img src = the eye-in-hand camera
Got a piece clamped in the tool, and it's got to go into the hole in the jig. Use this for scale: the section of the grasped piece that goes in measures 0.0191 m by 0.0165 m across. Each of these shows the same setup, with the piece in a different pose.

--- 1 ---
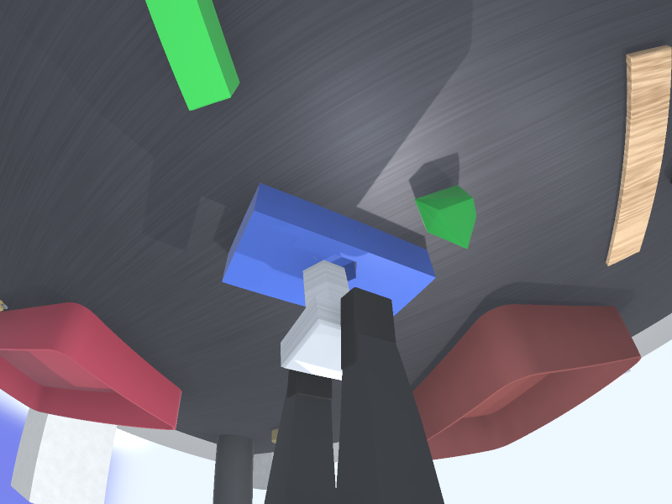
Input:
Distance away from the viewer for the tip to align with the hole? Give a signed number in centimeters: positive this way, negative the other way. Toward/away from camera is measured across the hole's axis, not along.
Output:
0.05
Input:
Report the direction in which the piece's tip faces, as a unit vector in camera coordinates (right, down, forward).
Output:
[-0.12, -0.61, 0.79]

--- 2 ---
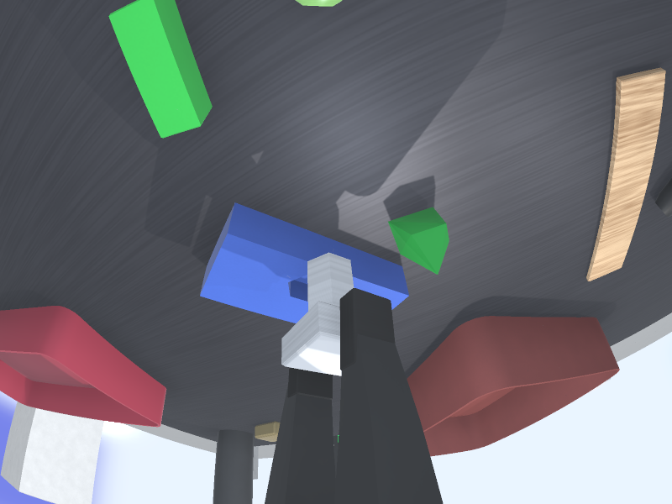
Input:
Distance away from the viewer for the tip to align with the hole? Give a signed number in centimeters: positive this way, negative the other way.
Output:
1.34
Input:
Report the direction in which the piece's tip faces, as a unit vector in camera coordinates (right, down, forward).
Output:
[-0.07, -0.74, 0.66]

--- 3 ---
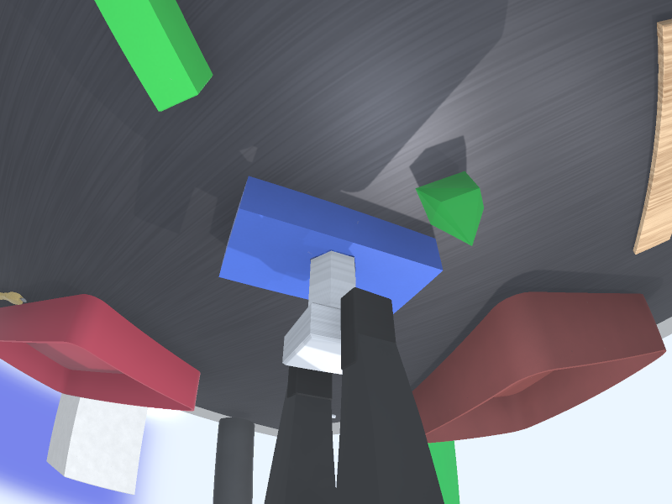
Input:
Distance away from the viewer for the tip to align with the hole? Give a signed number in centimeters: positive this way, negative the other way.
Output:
0.01
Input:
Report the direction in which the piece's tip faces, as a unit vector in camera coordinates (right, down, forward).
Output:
[0.00, -0.77, 0.64]

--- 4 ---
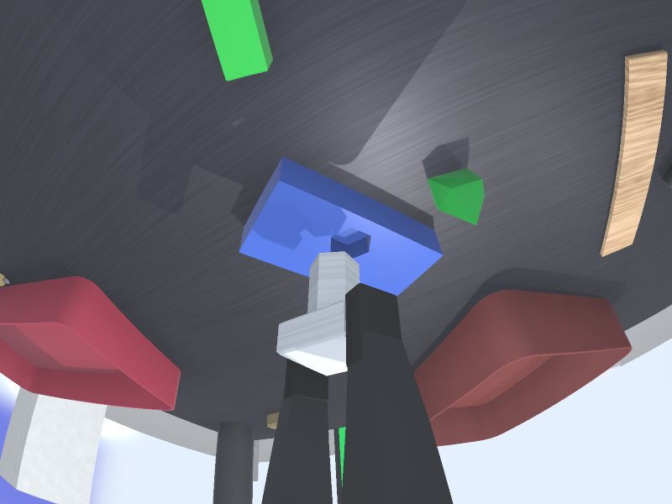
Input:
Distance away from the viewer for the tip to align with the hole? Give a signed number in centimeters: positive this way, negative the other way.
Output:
0.57
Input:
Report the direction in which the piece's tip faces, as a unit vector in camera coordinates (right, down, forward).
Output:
[0.00, -0.77, 0.64]

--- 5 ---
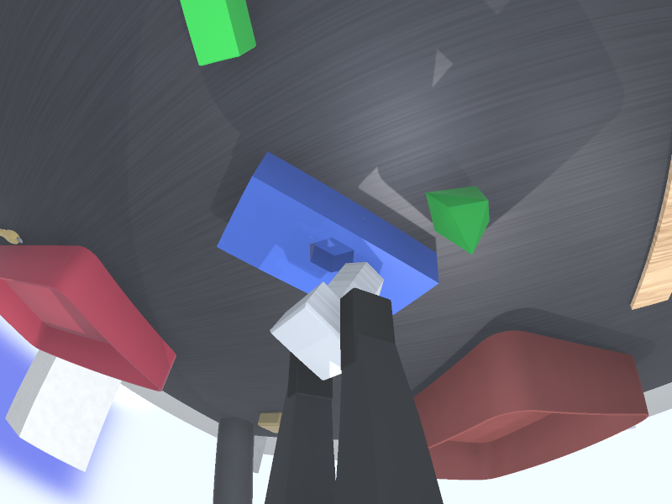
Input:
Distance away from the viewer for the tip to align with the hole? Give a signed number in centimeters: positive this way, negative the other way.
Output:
-0.71
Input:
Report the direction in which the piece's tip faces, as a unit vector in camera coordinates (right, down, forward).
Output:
[0.45, -0.51, 0.73]

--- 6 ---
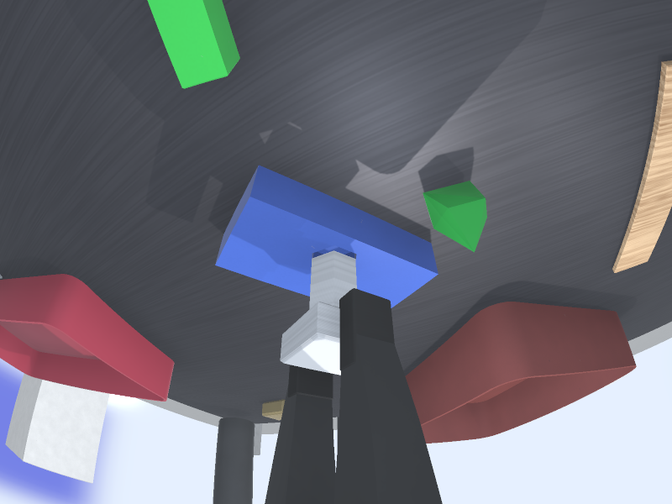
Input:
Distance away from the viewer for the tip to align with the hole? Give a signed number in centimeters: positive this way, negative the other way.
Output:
0.01
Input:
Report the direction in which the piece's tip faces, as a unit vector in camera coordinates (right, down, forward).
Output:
[0.00, -0.77, 0.64]

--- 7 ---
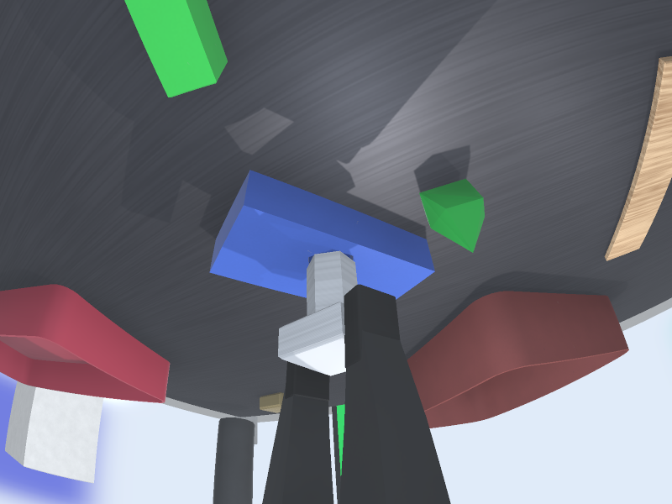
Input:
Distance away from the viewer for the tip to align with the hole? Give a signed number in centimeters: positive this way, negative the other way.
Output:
0.00
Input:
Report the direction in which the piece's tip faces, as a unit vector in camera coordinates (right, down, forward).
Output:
[-0.05, -0.78, 0.62]

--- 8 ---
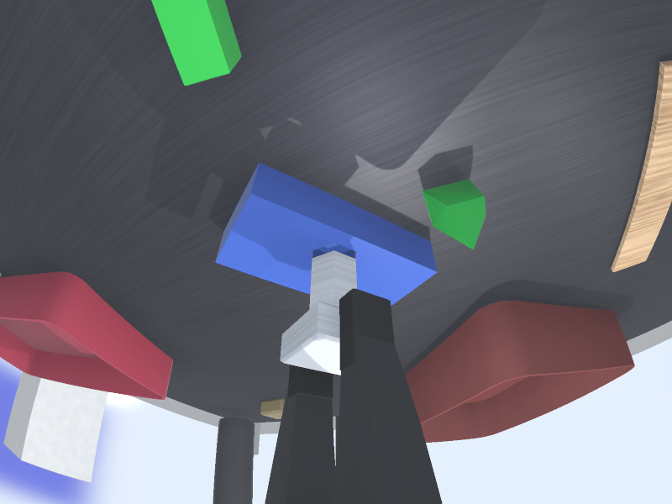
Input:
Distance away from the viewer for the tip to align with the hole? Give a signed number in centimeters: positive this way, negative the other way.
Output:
0.00
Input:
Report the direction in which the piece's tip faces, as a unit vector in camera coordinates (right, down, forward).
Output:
[0.00, -0.77, 0.64]
